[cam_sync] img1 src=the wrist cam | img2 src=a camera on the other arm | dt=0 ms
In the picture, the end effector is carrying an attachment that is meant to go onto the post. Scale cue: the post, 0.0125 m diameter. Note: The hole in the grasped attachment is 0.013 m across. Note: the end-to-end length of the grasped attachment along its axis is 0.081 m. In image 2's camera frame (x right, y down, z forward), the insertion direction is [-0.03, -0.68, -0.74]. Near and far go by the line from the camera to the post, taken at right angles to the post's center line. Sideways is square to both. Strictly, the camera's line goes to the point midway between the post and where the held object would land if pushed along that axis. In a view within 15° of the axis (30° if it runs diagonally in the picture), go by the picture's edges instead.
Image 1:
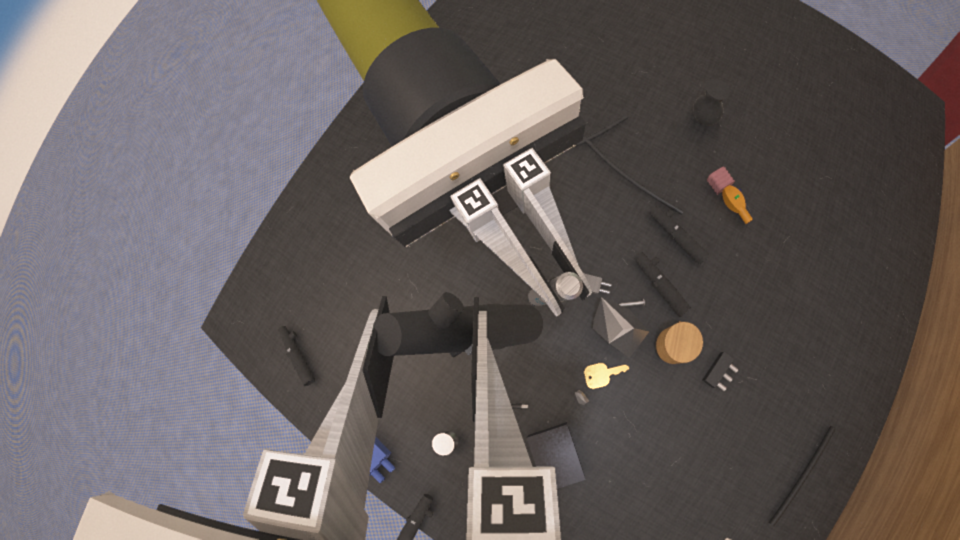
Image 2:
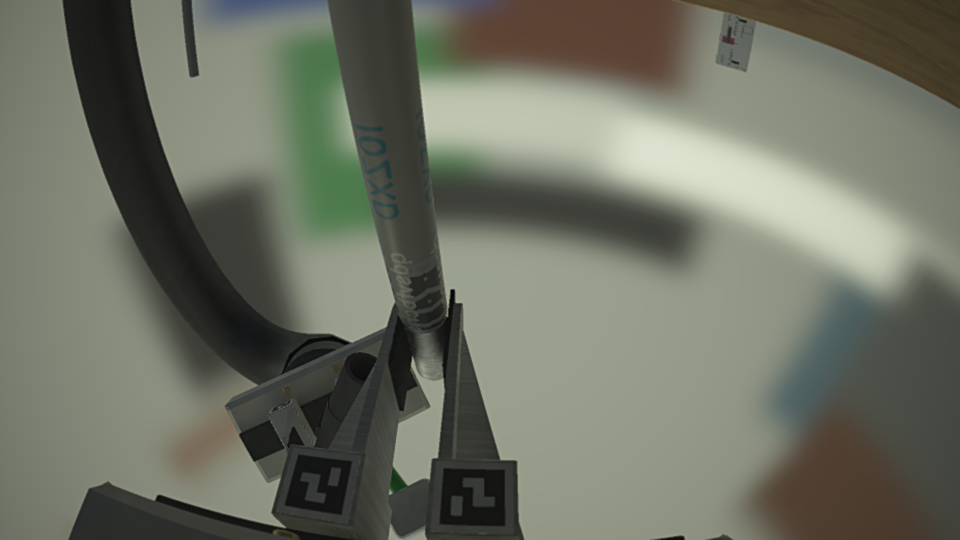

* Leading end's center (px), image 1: (525, 323)
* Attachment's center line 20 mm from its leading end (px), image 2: (351, 400)
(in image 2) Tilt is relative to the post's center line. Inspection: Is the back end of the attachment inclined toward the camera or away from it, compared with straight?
The back end is inclined 3° toward the camera.
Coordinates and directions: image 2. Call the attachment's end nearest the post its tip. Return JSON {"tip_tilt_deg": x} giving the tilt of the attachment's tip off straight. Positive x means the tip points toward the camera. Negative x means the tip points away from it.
{"tip_tilt_deg": -3}
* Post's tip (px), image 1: (570, 285)
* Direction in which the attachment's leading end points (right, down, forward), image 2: [0.46, -0.77, -0.45]
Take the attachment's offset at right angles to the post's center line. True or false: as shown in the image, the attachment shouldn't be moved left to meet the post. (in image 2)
True
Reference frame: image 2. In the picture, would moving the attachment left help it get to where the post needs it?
No
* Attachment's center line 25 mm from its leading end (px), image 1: (494, 326)
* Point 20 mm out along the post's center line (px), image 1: (579, 282)
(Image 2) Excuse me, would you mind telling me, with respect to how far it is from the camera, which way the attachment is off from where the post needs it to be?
Too far from the camera
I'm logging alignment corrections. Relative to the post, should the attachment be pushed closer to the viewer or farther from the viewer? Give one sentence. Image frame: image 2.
It should be pushed closer to the viewer.
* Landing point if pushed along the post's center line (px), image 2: (360, 356)
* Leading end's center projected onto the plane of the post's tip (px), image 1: (524, 323)
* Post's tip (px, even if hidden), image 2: (435, 366)
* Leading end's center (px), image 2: (366, 368)
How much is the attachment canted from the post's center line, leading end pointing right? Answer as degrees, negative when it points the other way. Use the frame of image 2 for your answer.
+33
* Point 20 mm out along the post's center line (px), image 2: (441, 393)
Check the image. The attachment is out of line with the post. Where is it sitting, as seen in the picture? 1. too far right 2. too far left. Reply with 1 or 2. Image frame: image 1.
2
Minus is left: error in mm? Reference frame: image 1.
-21.0 mm
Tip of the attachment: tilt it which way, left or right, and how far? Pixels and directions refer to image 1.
33° to the left
